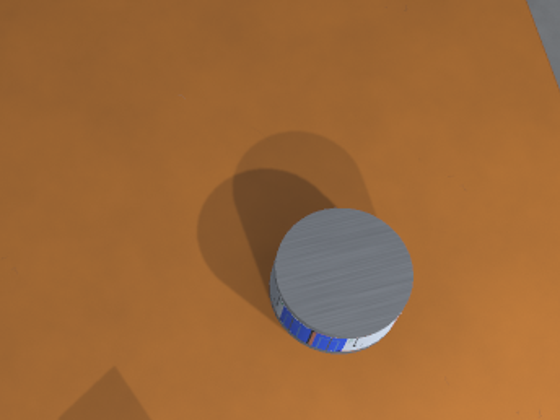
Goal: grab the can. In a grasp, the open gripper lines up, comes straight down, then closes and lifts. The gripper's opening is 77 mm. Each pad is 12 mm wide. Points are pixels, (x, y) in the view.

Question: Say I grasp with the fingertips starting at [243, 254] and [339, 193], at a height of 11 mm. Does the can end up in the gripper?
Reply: No
